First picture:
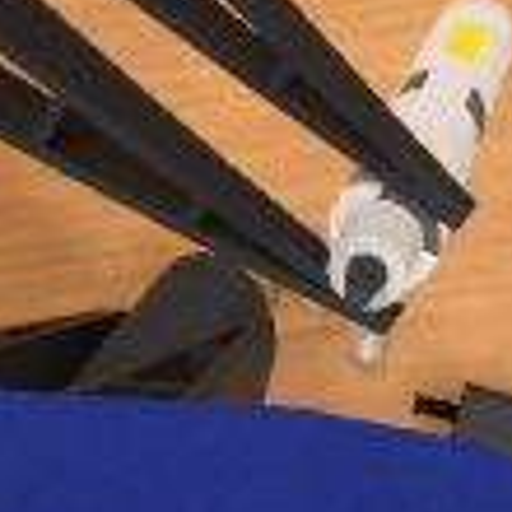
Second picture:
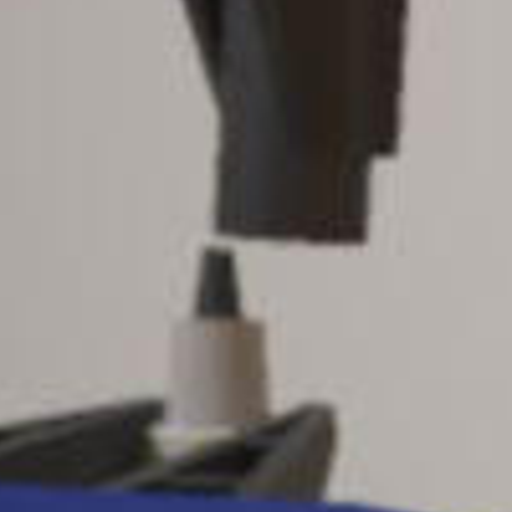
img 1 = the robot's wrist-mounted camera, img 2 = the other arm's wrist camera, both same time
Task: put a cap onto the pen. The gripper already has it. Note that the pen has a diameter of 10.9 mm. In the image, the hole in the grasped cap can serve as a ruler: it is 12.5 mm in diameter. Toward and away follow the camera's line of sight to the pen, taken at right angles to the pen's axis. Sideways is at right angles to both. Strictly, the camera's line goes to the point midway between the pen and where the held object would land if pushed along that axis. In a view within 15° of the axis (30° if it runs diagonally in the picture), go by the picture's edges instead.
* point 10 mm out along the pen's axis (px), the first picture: (341, 333)

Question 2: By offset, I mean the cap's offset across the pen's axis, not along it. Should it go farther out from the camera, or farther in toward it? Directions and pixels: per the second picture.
Farther out from the camera, 17 mm.

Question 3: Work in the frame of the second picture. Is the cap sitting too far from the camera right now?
No
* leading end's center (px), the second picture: (290, 240)
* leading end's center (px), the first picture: (212, 307)
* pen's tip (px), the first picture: (356, 297)
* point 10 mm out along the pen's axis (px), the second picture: (220, 148)

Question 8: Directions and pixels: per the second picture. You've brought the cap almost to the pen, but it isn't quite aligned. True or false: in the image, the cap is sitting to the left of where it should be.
False
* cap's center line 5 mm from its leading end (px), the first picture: (199, 325)
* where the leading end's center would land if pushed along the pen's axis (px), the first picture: (213, 305)
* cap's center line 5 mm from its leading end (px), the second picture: (292, 186)
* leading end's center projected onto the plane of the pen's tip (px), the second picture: (290, 247)
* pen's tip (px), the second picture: (218, 247)
